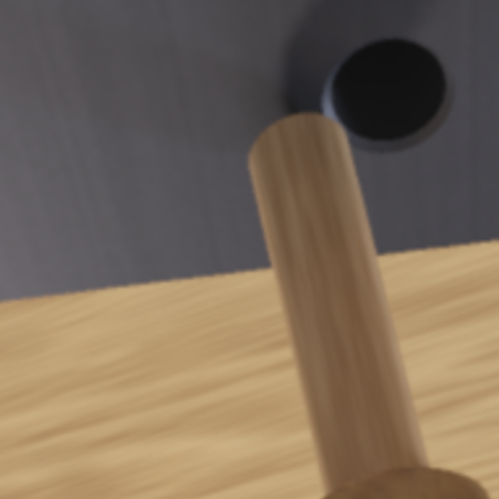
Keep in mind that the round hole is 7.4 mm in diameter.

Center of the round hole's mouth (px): (388, 97)
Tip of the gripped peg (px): (295, 144)
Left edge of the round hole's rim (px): (330, 103)
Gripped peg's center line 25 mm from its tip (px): (375, 473)
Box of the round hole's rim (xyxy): [330, 44, 446, 147]
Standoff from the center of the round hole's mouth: 1.5 mm
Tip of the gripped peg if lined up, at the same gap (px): (389, 114)
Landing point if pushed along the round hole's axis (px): (295, 128)
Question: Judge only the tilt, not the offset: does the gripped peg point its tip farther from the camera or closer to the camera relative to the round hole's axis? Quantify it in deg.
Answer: Closer, 6°
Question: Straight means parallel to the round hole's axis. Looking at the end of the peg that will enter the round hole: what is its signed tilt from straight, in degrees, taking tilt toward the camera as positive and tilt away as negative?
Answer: 6°
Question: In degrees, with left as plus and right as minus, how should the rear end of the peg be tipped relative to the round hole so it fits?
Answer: +9°
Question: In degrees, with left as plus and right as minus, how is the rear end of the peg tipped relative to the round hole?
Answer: -9°
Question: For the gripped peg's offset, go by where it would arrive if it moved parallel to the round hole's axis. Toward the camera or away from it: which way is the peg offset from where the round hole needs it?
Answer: Away
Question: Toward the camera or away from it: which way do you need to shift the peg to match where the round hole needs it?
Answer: Toward
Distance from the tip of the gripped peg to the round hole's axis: 6.3 mm
